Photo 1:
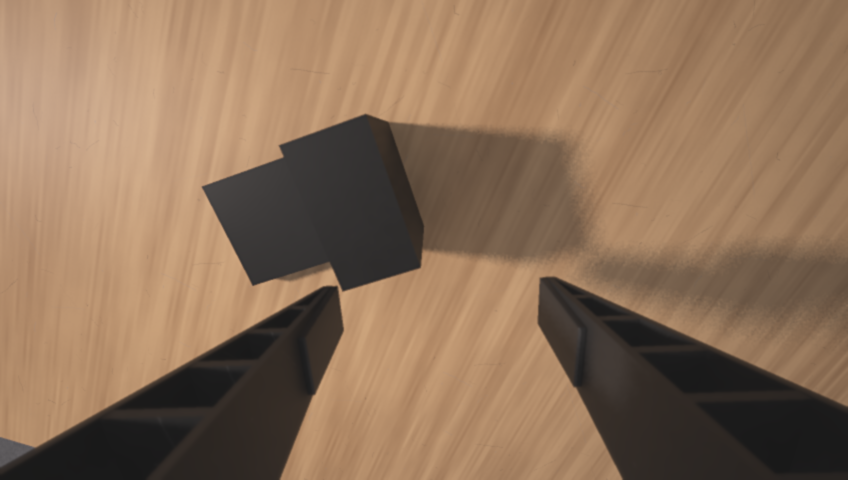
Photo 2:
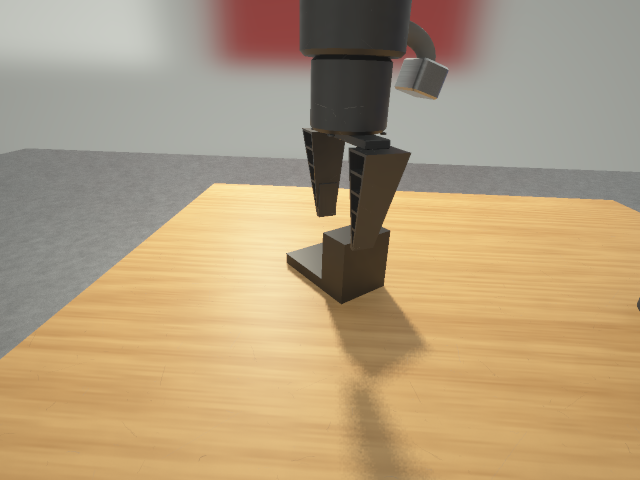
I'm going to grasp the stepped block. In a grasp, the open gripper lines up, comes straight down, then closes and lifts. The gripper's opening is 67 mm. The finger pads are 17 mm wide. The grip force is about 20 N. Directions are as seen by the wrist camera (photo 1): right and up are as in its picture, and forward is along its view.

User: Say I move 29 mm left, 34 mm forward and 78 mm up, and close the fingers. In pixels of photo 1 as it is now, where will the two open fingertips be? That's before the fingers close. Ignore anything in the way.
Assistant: [294, 116] and [445, 107]

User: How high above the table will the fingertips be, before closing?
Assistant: 28 mm

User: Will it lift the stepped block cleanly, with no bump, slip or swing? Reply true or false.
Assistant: false
